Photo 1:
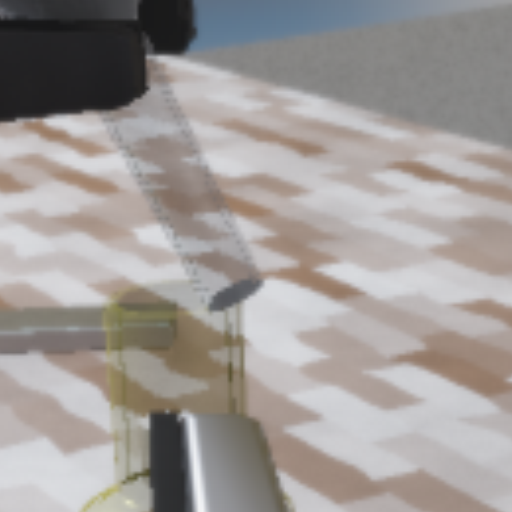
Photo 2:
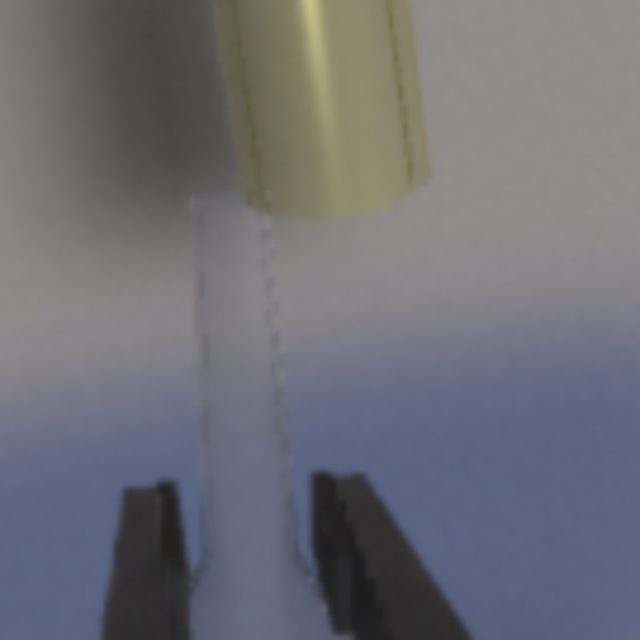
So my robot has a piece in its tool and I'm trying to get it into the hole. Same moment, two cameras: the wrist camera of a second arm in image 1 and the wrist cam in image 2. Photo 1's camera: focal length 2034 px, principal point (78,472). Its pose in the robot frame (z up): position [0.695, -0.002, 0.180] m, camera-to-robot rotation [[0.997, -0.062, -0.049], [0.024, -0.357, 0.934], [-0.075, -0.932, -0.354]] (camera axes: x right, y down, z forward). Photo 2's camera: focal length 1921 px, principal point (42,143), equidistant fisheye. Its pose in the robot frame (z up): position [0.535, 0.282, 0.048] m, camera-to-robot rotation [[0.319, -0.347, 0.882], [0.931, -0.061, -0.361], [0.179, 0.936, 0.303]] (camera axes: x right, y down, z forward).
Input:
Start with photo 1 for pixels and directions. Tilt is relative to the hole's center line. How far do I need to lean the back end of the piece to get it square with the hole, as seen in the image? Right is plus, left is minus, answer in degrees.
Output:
24°

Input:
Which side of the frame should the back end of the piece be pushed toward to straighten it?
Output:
Right

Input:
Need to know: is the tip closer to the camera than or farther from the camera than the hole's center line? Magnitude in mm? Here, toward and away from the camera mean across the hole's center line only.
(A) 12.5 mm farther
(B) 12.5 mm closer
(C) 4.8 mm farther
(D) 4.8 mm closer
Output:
B
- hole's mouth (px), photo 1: (172,297)
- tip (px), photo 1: (235,296)
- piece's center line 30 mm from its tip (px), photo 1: (119,70)
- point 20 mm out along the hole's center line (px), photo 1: (162,139)
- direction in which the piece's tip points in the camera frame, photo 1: [0.47, 0.84, 0.28]
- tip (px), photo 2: (228,196)
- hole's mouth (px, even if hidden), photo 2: (337,186)
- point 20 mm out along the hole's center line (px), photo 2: (363,383)
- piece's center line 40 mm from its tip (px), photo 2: (253,608)
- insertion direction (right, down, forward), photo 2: [-0.18, -0.94, -0.30]
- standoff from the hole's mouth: 3.3 mm
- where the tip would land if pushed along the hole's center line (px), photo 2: (223,164)
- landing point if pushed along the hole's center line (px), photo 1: (237,322)

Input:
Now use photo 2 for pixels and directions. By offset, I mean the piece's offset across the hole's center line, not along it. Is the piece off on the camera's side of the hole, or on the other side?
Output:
the other side

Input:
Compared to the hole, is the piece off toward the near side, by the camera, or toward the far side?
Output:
Toward the far side, 10.6 mm.
